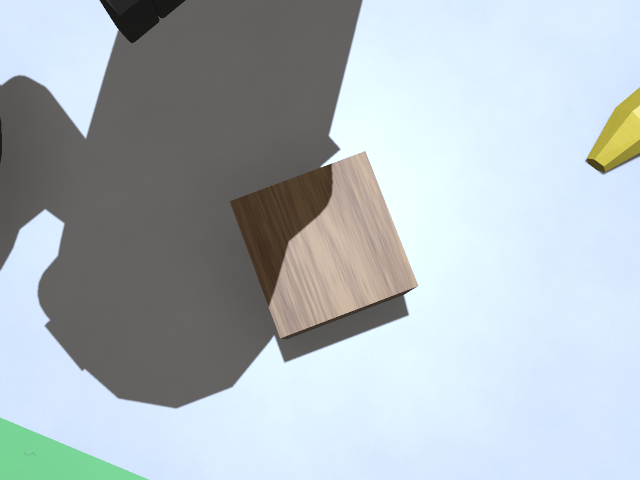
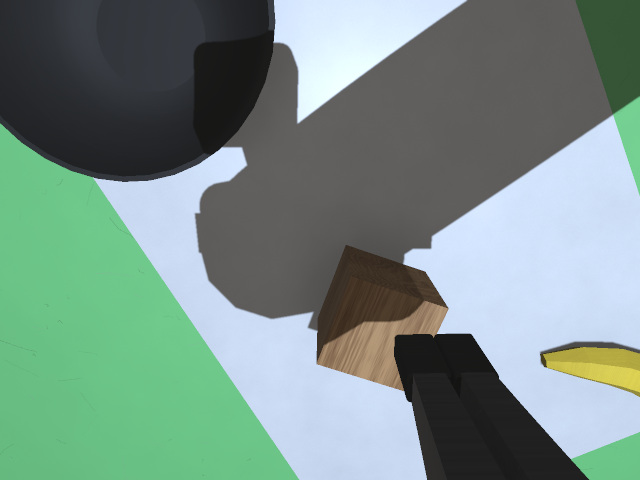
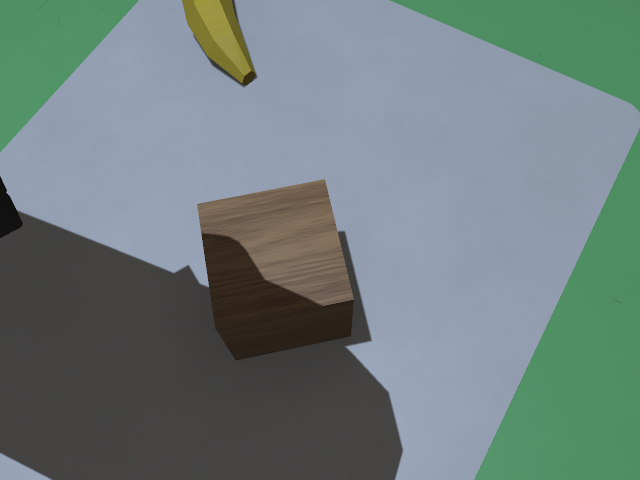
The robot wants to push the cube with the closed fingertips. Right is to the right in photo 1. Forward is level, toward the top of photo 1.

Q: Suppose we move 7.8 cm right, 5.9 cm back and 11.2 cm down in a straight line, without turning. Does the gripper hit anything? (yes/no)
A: no
